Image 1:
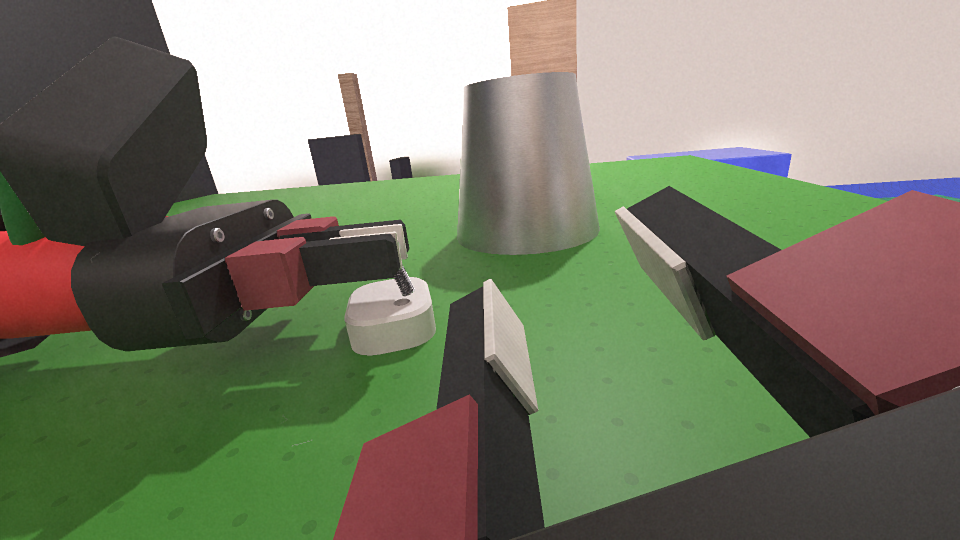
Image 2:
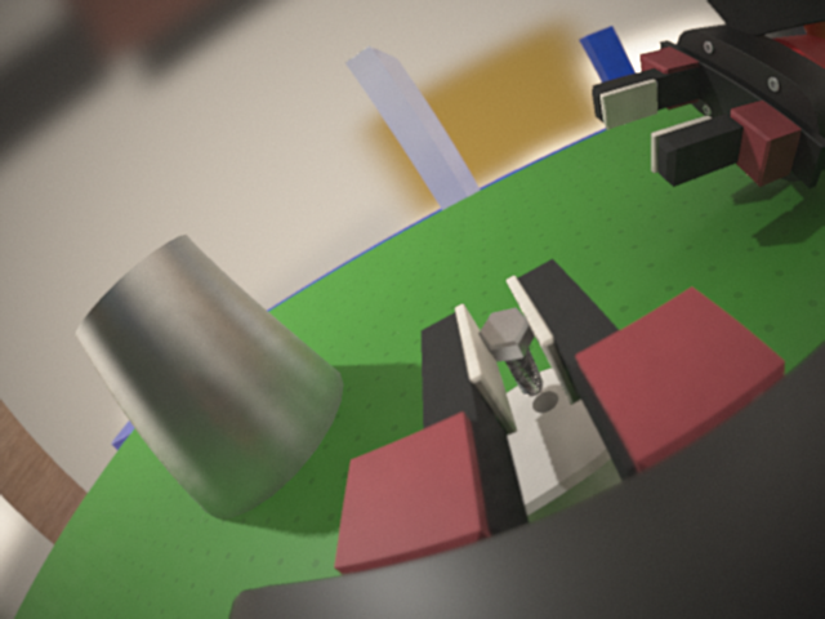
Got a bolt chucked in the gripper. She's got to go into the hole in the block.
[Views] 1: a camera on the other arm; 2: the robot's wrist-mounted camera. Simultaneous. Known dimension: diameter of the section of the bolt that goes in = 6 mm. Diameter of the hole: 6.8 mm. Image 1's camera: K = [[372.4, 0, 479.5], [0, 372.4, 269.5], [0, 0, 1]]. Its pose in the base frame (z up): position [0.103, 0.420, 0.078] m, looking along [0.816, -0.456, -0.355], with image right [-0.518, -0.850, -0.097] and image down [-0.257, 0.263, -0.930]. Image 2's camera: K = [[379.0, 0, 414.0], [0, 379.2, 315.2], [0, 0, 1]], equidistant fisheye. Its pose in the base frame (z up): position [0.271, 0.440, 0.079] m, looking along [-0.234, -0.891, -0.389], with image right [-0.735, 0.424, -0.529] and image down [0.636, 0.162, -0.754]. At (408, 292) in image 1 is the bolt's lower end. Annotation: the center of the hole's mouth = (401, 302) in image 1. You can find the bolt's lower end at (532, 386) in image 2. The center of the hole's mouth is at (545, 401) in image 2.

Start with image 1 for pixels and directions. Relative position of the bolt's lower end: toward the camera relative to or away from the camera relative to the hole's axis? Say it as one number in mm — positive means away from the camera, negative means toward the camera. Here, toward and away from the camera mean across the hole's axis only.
+0.4
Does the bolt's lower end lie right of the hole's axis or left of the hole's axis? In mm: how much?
right, 3.5 mm
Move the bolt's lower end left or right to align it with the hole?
left
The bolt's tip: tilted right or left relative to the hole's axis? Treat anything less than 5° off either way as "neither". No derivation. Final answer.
right
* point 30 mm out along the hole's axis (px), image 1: (388, 231)
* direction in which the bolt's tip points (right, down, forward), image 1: [0.35, 0.86, 0.38]
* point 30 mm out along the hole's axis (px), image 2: (491, 303)
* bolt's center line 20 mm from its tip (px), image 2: (507, 336)
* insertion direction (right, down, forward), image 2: [0.53, 0.75, 0.39]
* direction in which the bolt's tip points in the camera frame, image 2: [0.47, 0.63, 0.62]
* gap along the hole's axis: 3.4 mm
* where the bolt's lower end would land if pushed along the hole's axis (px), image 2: (537, 395)
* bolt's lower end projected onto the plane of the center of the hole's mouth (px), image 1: (410, 300)
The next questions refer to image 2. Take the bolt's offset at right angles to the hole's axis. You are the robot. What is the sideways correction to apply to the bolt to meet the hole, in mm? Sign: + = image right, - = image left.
+1.0 mm
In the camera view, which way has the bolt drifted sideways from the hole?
To the left
